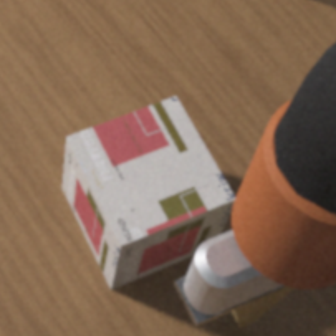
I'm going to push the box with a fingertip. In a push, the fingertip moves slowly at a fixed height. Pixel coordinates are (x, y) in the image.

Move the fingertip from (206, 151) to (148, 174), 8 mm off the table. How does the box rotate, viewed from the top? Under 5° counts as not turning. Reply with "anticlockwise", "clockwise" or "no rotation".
anticlockwise
